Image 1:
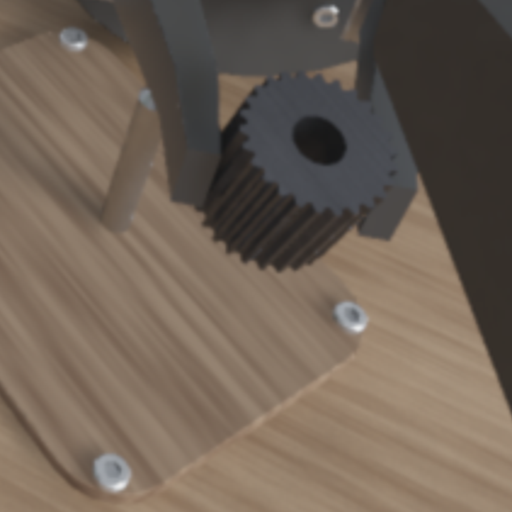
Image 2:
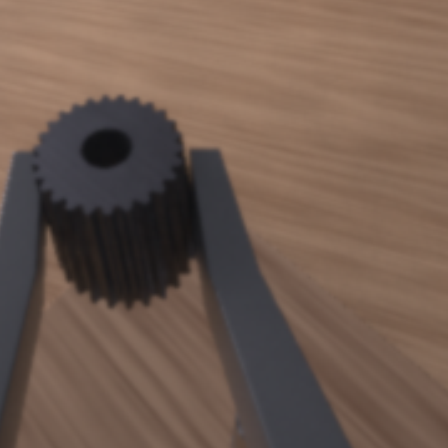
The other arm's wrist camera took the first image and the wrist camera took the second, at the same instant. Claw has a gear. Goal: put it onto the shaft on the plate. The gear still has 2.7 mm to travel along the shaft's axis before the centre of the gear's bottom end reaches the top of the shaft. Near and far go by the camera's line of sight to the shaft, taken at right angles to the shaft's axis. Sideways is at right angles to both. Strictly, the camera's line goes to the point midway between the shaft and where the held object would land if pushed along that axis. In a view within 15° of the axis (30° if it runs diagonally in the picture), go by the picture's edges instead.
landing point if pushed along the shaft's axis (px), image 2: [126, 247]
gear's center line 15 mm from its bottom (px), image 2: [110, 166]
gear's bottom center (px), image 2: [125, 238]
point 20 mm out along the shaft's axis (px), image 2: [274, 350]
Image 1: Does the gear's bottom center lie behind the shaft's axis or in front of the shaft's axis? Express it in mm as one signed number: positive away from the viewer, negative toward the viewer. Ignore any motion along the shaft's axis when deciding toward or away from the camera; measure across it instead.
-16.0
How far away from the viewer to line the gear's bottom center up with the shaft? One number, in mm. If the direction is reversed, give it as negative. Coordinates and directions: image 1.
+16.0
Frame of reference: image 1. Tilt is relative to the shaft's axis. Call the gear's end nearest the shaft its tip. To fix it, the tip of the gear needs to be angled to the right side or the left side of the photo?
It needs to be angled to the right side.
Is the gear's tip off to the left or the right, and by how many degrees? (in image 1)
The left, 8.1°
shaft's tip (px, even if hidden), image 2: [260, 417]
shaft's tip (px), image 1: [158, 92]
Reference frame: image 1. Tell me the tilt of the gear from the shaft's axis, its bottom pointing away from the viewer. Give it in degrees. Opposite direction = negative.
+8.8
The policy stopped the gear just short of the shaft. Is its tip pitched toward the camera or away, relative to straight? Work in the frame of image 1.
Its tip is pitched away from the camera.
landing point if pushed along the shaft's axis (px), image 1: [258, 213]
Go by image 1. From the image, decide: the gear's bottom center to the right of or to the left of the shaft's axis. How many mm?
right, 20.4 mm
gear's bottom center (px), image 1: [263, 202]
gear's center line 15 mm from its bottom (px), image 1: [307, 153]
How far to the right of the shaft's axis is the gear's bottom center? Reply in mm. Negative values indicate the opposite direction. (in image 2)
-18.6
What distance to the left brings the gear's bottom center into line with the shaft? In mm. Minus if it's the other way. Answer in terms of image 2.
-18.6
